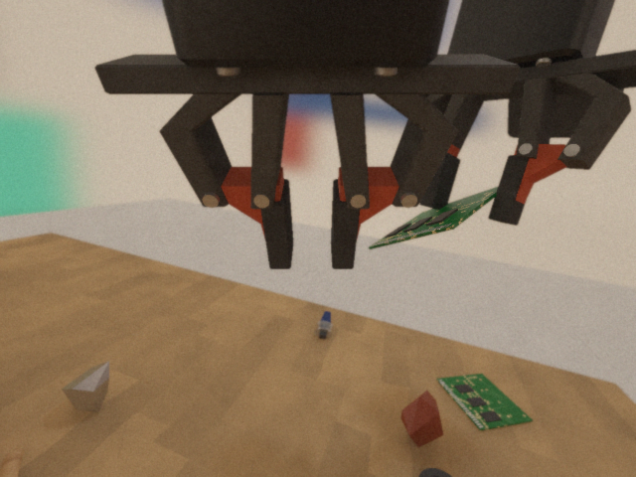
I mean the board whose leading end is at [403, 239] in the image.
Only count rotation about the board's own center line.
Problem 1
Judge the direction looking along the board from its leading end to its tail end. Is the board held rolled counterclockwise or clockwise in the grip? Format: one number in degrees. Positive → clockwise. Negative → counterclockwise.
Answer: -28
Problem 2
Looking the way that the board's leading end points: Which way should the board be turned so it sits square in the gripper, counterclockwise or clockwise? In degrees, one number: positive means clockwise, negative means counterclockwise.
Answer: -28
